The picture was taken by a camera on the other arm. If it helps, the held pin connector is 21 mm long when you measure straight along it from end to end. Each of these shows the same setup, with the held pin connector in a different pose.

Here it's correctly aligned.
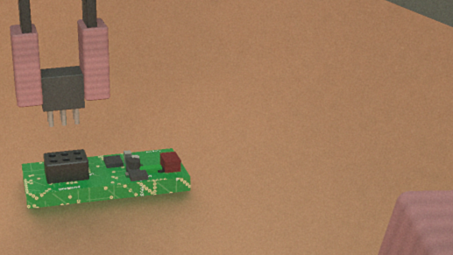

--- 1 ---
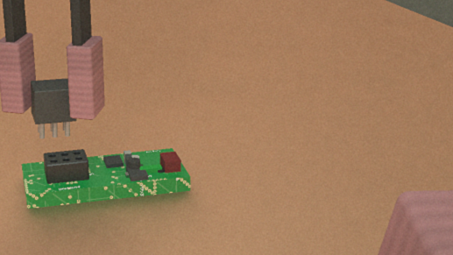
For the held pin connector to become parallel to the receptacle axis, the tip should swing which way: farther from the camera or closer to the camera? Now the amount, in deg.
Closer, 3°
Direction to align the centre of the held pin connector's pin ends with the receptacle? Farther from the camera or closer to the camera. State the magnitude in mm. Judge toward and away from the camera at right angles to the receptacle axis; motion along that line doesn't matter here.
0 mm
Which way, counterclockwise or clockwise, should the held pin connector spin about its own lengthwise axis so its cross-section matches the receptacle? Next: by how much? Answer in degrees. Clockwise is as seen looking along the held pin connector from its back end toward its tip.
Clockwise, 3°
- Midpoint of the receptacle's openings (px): (65, 156)

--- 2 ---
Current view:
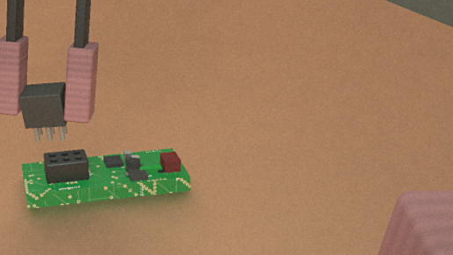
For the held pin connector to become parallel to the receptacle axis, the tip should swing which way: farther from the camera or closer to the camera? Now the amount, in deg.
Closer, 5°
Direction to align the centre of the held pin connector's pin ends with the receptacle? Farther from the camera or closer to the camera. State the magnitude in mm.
Farther, 1 mm
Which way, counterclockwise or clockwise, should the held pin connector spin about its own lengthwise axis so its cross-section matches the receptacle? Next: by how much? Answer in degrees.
Counterclockwise, 18°
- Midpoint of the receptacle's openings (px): (65, 156)

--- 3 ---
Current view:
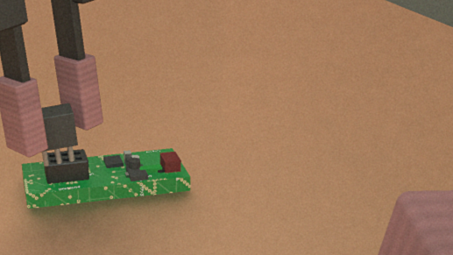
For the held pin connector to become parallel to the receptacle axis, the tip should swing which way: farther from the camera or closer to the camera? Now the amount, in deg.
Closer, 1°
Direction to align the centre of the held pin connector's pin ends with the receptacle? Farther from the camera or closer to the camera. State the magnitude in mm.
Farther, 5 mm
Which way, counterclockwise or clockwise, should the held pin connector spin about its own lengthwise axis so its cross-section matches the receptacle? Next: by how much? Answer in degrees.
0°
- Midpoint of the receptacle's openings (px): (65, 156)

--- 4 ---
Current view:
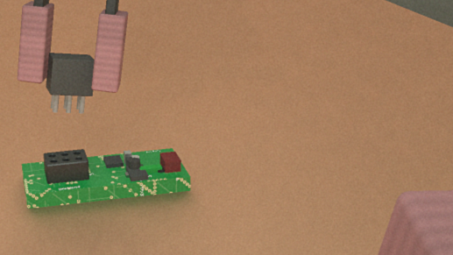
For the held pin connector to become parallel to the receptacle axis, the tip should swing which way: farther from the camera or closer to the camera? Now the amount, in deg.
Farther, 6°
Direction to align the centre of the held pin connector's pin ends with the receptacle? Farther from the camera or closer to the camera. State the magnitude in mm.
Farther, 6 mm
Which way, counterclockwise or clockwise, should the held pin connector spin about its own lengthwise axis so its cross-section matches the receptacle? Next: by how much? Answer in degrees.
Clockwise, 3°
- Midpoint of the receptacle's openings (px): (65, 156)

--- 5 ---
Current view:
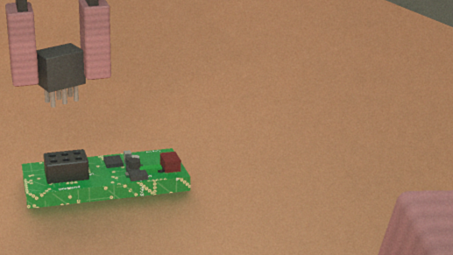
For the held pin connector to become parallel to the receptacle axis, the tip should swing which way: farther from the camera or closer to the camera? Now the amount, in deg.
Closer, 3°
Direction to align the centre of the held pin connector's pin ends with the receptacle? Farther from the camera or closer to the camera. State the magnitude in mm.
Closer, 2 mm
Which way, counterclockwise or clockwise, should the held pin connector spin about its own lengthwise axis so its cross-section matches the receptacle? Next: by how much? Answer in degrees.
Clockwise, 20°
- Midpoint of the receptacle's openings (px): (65, 156)

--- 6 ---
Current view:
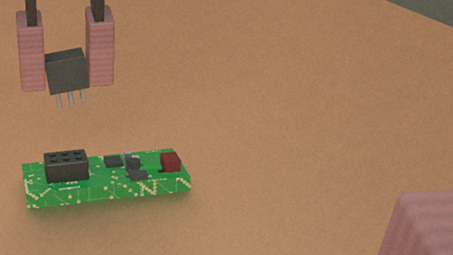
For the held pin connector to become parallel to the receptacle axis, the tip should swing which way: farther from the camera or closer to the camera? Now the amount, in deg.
Closer, 3°
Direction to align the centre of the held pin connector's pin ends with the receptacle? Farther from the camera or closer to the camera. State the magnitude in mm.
Closer, 13 mm
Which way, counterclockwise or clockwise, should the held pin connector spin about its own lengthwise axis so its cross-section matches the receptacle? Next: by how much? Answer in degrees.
Counterclockwise, 2°
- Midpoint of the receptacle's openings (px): (65, 156)
